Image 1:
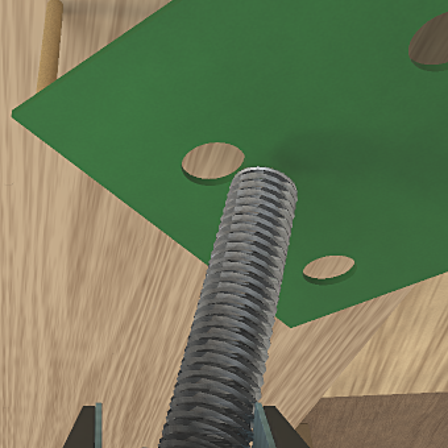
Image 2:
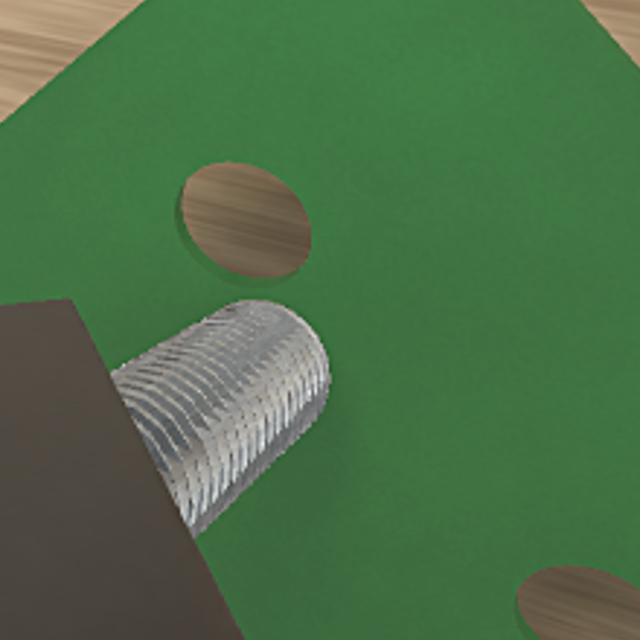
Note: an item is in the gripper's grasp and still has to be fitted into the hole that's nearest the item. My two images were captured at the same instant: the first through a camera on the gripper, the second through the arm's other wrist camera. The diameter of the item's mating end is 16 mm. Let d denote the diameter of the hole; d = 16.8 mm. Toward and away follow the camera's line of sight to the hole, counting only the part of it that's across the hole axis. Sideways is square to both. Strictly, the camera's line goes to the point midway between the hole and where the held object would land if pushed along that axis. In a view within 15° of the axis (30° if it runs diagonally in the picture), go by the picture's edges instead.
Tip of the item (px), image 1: (264, 187)
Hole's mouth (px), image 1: (213, 164)
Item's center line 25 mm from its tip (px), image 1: (244, 272)
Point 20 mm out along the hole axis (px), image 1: (223, 227)
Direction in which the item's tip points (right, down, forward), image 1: [0.33, -0.66, 0.67]
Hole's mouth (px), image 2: (241, 226)
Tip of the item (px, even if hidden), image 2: (262, 367)
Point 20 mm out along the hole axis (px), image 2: (181, 314)
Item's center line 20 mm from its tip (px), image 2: (200, 415)
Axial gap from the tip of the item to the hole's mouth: 12.9 mm
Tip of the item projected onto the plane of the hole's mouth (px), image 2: (296, 307)
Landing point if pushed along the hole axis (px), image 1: (255, 148)
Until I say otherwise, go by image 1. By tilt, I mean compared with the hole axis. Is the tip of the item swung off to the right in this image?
Yes.
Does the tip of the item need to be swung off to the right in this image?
No.
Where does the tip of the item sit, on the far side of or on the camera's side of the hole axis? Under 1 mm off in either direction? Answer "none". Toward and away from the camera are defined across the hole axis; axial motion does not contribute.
Camera's side
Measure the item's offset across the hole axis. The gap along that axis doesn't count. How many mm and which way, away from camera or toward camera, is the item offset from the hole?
3.5 mm toward the camera.
